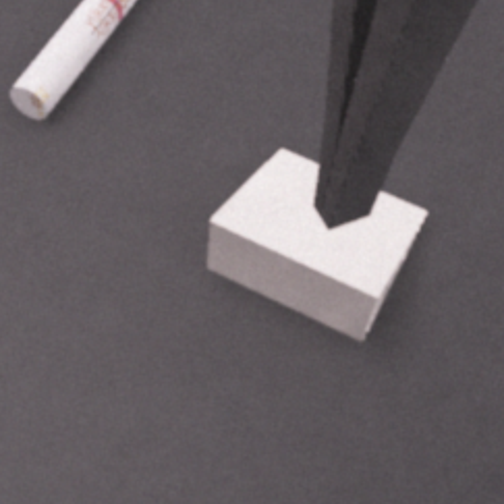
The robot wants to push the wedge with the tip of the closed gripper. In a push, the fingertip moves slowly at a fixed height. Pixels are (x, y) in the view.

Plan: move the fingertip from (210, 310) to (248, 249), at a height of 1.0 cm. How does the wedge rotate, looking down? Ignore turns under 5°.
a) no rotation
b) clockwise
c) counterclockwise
b

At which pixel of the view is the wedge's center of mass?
(312, 242)

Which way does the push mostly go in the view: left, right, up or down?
up
